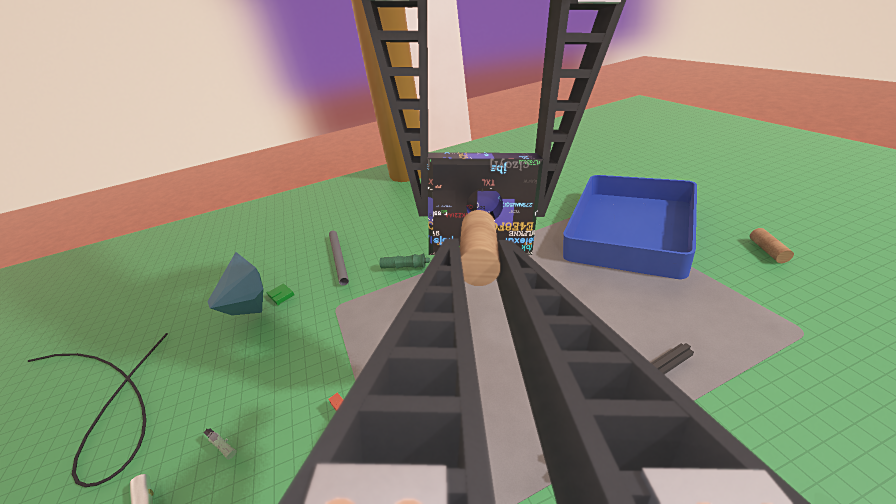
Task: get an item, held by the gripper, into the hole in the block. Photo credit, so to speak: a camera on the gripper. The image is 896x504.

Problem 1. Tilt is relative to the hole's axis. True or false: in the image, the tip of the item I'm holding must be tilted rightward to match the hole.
False
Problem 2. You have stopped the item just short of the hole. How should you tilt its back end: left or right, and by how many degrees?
Right, 5°
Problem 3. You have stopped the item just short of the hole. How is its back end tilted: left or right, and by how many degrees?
Left, 5°
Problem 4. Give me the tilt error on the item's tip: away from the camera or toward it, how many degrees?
Away from the camera, 2°
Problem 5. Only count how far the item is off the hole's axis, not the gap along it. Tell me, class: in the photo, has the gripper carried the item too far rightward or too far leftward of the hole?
It has carried it too far leftward.
